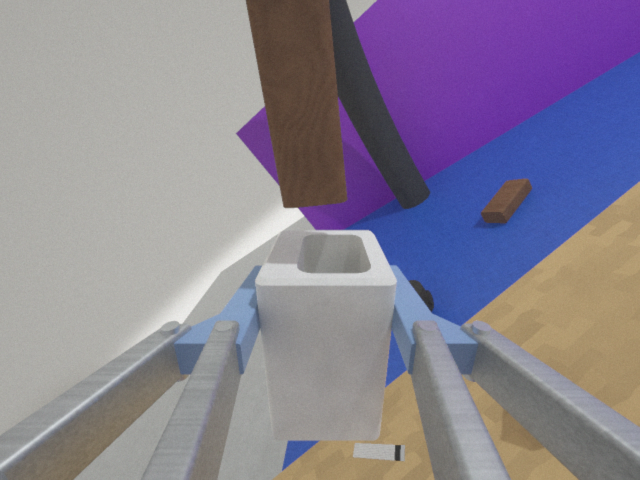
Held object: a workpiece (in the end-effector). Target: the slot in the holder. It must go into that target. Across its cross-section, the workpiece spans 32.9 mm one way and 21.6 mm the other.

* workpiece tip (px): (318, 195)
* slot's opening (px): (333, 250)
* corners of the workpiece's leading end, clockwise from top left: (296, 190), (345, 185), (347, 202), (281, 209)
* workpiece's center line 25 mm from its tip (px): (308, 124)
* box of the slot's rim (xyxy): [295, 234, 373, 273]
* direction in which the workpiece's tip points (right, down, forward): [0.12, 0.93, 0.35]
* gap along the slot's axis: 0.021 m
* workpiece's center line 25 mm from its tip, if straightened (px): (317, 123)
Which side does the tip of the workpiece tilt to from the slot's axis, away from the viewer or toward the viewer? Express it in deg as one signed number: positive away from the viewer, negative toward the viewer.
-0.3
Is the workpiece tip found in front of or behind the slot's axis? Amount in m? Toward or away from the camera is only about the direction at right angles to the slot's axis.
0.003 m behind
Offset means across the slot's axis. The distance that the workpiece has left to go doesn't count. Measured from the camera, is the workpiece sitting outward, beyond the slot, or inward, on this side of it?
Outward
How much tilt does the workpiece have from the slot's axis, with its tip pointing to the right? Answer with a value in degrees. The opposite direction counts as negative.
6.9
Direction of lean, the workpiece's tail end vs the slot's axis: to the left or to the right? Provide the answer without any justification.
left
